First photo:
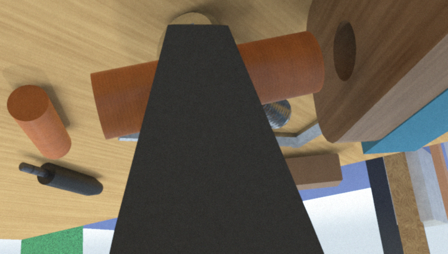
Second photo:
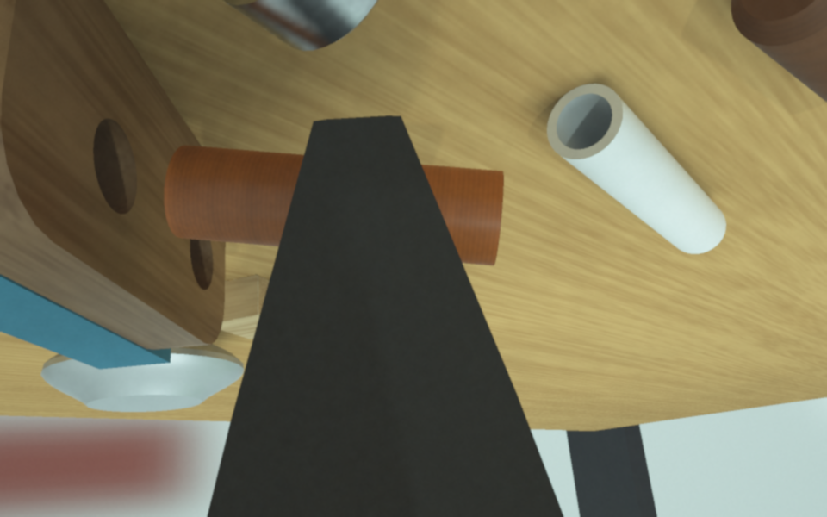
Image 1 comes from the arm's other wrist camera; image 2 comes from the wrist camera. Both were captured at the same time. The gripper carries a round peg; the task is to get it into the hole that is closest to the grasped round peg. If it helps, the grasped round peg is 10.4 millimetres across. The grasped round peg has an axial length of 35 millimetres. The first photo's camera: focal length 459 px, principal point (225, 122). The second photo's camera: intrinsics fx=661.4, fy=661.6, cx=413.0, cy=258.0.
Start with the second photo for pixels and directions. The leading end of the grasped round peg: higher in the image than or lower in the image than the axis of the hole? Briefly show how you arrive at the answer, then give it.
Tip at (184, 191), hole at (116, 166)
Gap along the axis ≈ 7.0 mm
Pushed straight in, it lands at (122, 197)
Its miss has a component of 31.0 px toward the bottom of the picture
Scale that way ≈ 9.09 px/mm
Offset = 31.0 / 9.09 = 3.4 mm
Answer: lower
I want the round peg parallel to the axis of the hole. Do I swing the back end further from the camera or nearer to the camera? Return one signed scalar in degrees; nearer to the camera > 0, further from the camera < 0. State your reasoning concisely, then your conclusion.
If it were straight, the round peg would be seen about 71° from end-on
It's seen about 67° from end-on
Its back end leans 71 - 67 = 4° nearer to the camera, so its tip points further from the camera
Answer: -4
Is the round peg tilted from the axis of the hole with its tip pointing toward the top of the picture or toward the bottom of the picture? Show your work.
Tip at (184, 191)
30 mm back along its center line: (451, 214)
If it were straight, that would be at (450, 167)
The difference has a component of 45.5 px toward the bottom of the picture
At about 9.05 px/mm, that's 45.5 / 9.05 = 5.0 mm
Its back end leans asin(5.0 / 30) = 10° that way, so its tip points toward the top of the picture
Answer: up
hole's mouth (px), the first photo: (343, 50)
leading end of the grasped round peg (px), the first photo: (310, 62)
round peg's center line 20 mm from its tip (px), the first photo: (194, 86)
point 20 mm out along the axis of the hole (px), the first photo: (230, 54)
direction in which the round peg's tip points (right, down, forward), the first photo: [0.96, -0.22, 0.19]
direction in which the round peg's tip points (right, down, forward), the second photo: [-0.99, -0.09, 0.05]
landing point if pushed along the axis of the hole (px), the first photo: (350, 60)
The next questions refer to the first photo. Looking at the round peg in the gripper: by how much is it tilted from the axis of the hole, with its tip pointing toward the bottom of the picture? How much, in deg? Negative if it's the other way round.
-9
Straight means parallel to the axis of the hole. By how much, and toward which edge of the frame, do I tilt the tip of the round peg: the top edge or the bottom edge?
9° toward the bottom edge
